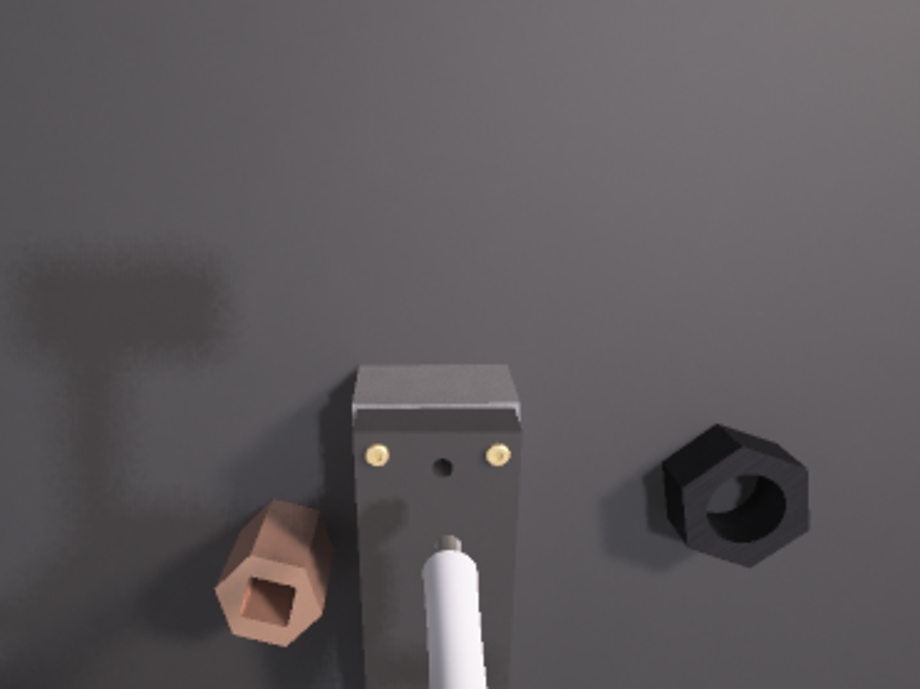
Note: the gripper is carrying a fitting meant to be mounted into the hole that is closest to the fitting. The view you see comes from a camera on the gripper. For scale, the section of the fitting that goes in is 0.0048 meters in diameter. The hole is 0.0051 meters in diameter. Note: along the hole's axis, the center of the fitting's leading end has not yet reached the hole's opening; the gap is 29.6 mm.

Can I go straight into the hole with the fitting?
Yes. It's lined up and straight, so guide it straight in.
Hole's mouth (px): (442, 468)
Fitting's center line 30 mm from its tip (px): (455, 658)
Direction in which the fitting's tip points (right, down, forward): [0.05, -0.39, 0.92]
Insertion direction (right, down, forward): [0.05, -0.39, 0.92]
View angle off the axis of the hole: 30°
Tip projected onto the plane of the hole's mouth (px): (442, 468)
